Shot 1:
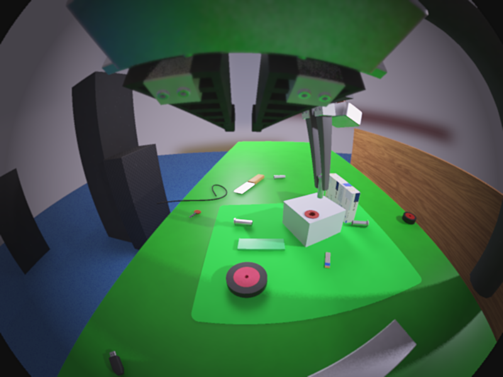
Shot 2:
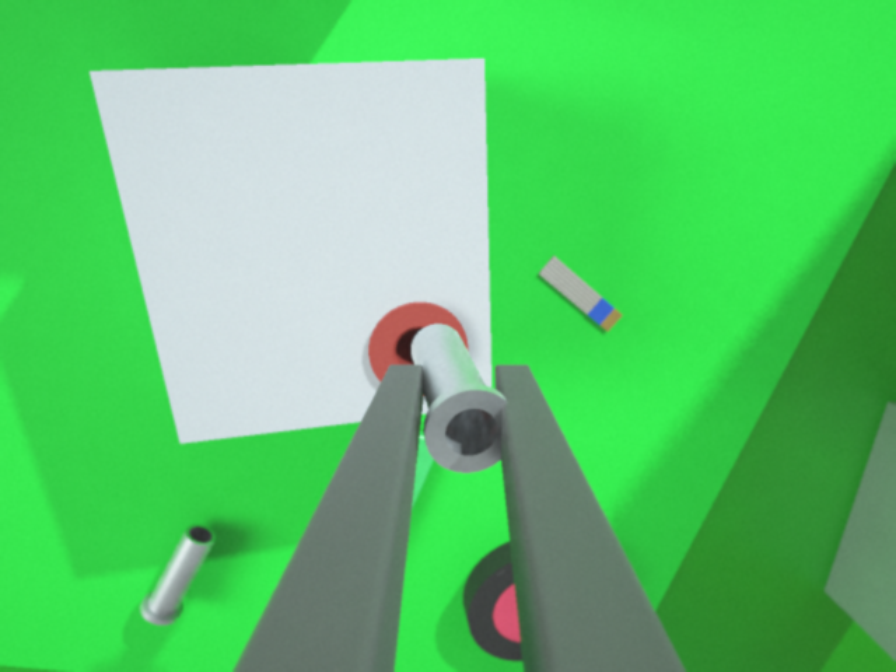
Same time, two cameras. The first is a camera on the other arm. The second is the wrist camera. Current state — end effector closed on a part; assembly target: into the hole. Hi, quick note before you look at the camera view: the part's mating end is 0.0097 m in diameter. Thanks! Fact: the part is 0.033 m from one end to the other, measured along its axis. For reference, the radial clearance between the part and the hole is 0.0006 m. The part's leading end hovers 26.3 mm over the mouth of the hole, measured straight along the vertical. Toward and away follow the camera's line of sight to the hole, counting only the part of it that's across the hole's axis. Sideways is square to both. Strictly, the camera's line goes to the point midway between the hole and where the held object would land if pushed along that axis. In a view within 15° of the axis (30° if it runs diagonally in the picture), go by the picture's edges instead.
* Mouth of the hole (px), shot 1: (311, 213)
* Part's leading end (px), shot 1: (319, 197)
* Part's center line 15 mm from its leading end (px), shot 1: (321, 188)
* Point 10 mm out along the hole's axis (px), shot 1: (312, 208)
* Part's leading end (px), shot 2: (437, 348)
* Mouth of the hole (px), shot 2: (419, 351)
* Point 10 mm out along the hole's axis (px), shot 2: (424, 368)
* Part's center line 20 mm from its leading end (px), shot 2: (455, 393)
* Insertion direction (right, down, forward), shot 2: [-0.18, -0.36, 0.91]
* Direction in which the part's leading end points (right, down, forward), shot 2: [-0.18, -0.36, 0.91]
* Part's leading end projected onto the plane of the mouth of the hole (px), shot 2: (420, 307)
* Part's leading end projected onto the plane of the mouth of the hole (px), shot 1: (317, 212)
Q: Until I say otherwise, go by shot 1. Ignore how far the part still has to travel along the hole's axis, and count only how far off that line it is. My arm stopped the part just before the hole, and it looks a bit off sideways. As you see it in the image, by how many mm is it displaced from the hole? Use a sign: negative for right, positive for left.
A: -8 mm
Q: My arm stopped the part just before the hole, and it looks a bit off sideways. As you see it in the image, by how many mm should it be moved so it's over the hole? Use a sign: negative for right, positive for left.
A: +8 mm
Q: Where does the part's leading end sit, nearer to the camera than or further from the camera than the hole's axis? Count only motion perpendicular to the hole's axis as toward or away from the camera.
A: Further
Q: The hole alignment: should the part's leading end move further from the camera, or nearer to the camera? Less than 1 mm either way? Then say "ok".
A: Nearer
